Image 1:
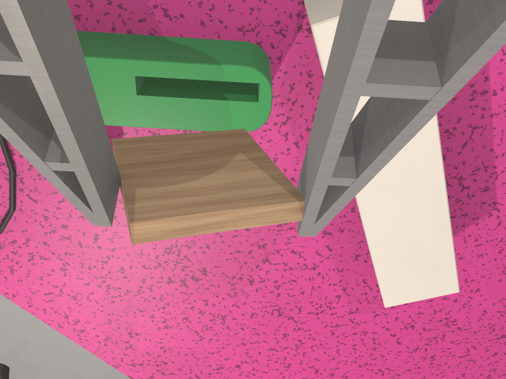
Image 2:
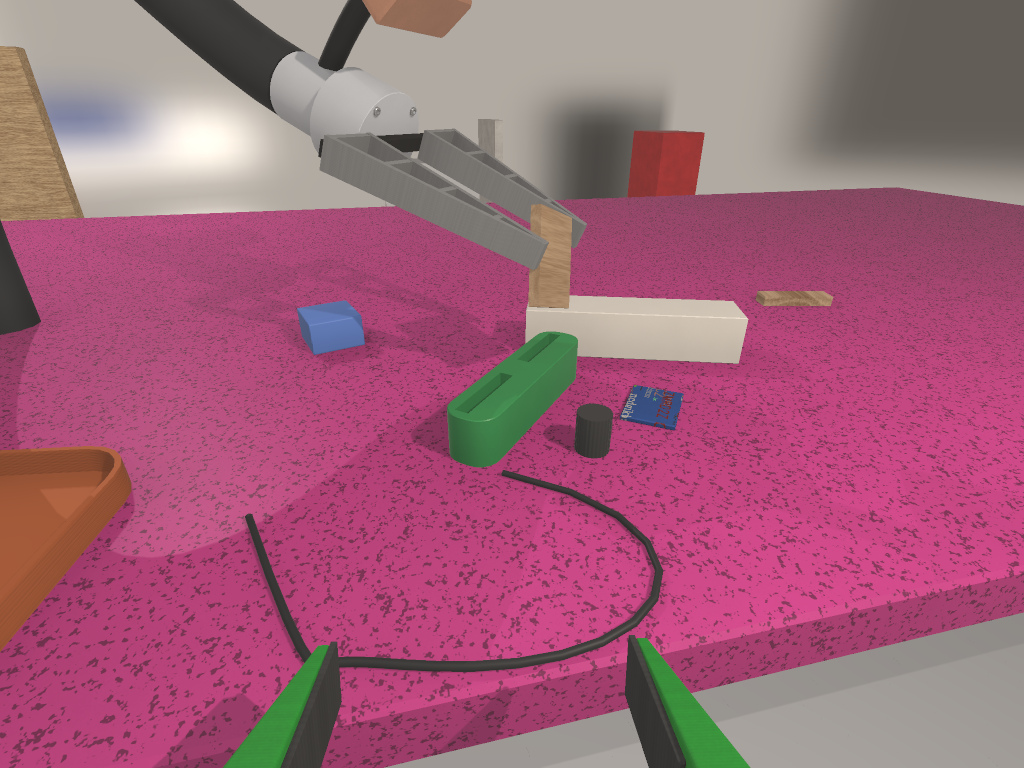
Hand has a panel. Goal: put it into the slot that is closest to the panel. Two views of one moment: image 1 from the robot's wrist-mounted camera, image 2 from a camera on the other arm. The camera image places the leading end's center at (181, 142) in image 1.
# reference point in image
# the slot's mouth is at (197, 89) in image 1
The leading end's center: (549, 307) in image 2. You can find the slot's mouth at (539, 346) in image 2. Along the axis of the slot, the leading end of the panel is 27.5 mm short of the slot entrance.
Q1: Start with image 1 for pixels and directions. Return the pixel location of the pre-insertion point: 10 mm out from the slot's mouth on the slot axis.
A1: (195, 100)
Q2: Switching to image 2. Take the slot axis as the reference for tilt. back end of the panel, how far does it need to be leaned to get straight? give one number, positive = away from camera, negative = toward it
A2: -20°
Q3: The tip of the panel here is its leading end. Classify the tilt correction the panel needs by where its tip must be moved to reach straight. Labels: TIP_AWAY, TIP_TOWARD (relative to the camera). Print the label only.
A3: TIP_AWAY
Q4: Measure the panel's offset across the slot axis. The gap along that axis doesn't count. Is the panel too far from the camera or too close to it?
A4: Too close to the camera, by 6 mm.
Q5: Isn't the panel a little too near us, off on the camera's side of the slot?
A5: Yes
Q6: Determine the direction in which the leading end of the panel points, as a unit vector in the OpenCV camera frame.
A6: [-0.02, 0.99, 0.13]
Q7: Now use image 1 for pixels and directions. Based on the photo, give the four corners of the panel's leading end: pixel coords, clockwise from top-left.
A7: (112, 138), (244, 128), (243, 145), (113, 156)
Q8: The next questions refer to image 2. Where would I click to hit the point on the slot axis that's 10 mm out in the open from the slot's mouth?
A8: (540, 331)
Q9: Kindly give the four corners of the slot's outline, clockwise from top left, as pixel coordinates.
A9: (516, 359), (549, 333), (560, 335), (528, 362)
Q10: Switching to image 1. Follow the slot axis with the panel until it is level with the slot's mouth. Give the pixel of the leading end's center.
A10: (189, 106)
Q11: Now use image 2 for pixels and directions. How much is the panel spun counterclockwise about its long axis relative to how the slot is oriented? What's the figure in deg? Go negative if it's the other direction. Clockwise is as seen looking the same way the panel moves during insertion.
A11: 0
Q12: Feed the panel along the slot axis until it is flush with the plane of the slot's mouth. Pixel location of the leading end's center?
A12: (548, 350)
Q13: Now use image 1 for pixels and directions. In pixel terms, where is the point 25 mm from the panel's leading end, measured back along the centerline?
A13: (197, 172)
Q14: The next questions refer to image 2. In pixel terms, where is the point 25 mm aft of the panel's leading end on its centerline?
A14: (551, 264)
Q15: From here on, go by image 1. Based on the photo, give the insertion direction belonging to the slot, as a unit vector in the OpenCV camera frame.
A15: [0.00, -0.58, 0.81]
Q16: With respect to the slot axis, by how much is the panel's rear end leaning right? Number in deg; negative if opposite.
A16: +16
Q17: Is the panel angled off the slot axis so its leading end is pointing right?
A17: no
